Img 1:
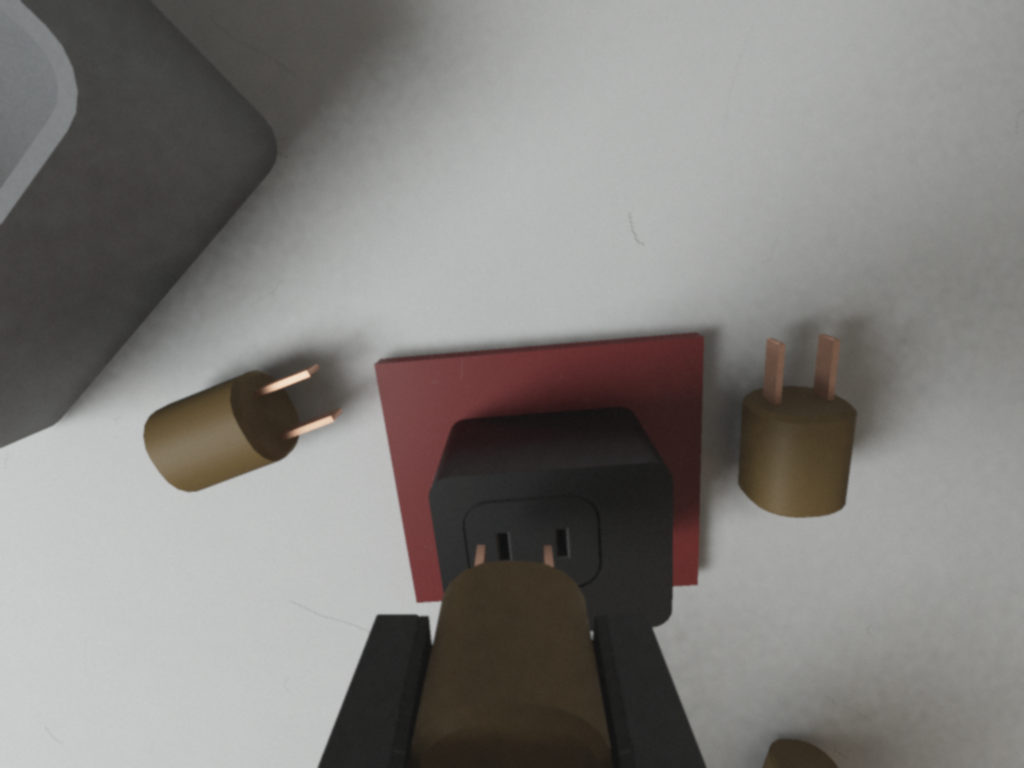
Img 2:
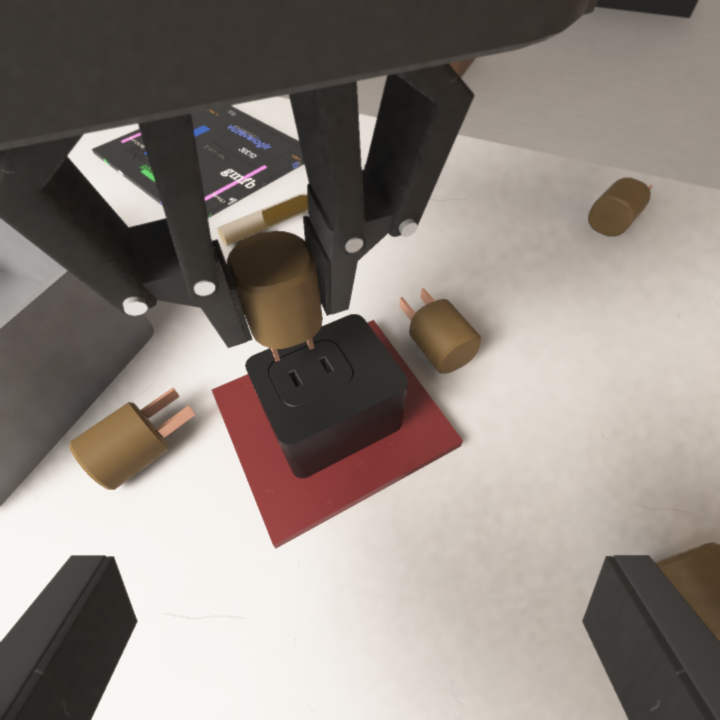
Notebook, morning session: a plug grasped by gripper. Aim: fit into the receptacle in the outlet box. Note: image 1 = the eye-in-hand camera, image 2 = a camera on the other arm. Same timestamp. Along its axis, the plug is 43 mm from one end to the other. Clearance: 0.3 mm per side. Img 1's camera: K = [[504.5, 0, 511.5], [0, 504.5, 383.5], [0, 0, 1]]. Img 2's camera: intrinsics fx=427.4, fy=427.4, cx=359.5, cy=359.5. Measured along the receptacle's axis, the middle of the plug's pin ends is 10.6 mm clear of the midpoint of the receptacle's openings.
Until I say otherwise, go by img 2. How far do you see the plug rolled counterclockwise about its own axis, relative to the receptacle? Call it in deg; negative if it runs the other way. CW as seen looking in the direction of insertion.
-5

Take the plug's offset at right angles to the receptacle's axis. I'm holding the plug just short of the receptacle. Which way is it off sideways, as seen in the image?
Left.

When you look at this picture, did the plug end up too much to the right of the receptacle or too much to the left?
left

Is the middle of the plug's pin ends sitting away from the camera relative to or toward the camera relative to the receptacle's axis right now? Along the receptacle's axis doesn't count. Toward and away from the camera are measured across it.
Away

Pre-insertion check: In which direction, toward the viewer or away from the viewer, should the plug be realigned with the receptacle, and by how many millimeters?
Toward the viewer, 4.1 mm

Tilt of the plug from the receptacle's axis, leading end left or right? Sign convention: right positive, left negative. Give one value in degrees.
0
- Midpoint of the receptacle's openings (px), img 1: [533, 545]
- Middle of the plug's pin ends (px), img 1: [514, 557]
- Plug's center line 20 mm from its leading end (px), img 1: [513, 638]
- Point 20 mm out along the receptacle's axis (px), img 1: [536, 613]
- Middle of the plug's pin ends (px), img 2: [292, 348]
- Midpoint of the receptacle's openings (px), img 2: [310, 371]
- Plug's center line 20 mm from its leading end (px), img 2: [283, 311]
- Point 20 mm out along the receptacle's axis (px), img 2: [304, 338]
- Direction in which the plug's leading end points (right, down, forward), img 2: [0.02, 0.57, 0.82]
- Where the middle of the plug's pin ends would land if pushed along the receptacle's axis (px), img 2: [296, 365]
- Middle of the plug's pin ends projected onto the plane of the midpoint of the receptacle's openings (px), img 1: [514, 526]

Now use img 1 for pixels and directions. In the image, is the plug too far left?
Yes

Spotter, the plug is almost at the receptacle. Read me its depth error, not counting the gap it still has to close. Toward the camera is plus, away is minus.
+4.8 mm

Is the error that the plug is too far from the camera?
No
